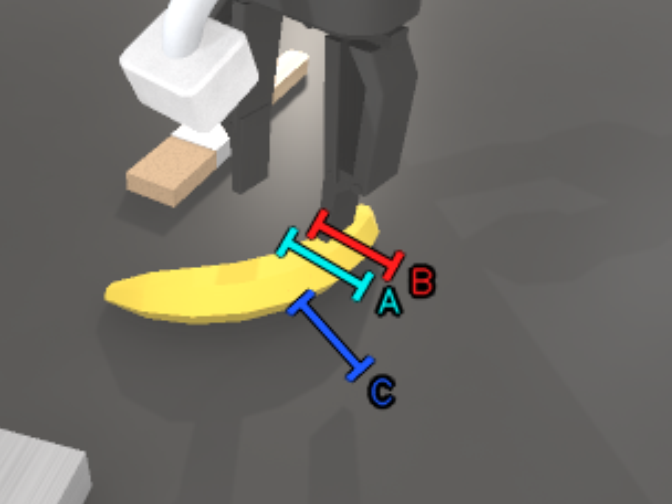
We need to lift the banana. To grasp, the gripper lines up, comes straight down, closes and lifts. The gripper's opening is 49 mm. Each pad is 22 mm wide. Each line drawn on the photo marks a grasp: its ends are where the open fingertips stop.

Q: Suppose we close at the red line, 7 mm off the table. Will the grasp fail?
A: No.
